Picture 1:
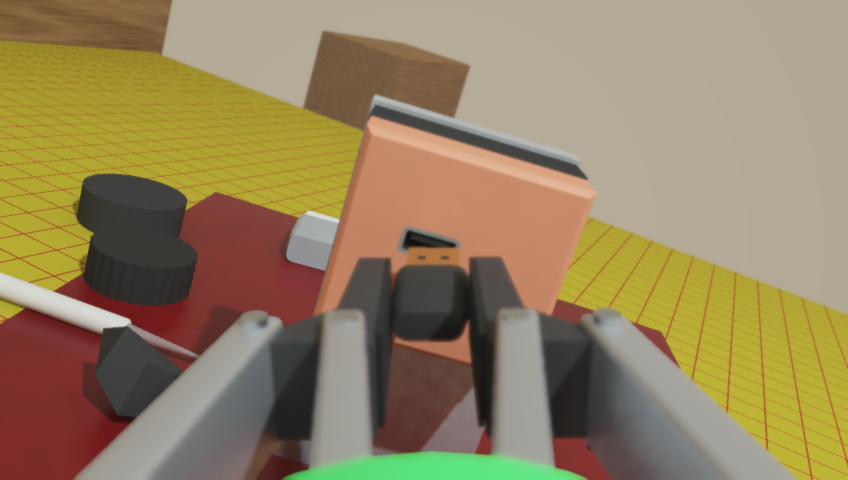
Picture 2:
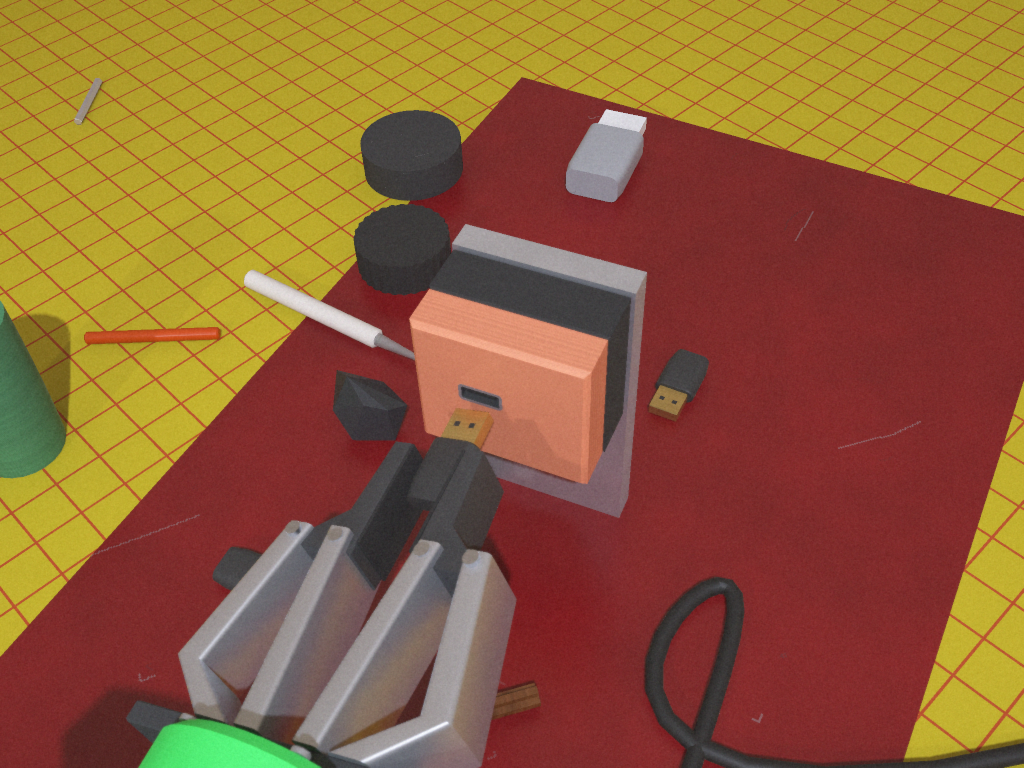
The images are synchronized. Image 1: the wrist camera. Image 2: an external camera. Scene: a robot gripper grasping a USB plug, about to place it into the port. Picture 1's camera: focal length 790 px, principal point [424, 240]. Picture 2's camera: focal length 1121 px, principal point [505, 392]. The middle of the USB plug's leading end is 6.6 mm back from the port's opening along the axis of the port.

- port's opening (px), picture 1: [429, 246]
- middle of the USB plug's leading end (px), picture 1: [434, 256]
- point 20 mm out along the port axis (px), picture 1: [428, 273]
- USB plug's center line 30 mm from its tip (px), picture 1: [428, 319]
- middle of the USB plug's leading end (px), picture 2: [475, 414]
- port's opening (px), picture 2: [480, 397]
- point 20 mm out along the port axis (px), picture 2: [451, 445]
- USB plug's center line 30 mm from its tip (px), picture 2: [432, 496]
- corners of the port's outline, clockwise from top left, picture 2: [460, 385], [498, 397], [499, 408], [461, 396]
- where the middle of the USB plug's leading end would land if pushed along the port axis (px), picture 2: [484, 398]
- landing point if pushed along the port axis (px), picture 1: [434, 247]
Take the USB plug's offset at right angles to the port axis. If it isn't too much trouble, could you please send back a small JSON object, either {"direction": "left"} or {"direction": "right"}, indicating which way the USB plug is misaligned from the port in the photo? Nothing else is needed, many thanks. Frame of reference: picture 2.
{"direction": "right"}
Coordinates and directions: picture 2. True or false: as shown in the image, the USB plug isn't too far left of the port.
True
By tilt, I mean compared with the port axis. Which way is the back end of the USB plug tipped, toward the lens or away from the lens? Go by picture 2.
Away from the lens
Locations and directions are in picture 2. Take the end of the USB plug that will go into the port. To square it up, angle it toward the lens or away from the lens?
Away from the lens
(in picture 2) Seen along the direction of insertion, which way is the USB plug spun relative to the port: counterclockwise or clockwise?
It's spun counterclockwise.
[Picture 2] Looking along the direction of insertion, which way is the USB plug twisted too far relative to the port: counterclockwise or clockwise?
counterclockwise
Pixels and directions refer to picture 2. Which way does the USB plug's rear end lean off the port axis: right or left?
right
